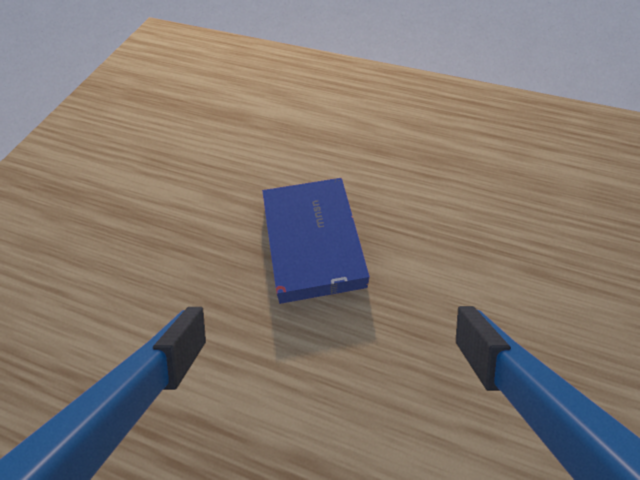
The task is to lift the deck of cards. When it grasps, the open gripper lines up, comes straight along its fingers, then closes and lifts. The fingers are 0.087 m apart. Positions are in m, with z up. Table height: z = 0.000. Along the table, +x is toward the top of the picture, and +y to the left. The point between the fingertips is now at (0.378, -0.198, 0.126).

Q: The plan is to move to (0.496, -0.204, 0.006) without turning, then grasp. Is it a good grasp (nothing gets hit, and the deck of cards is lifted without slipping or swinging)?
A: No.
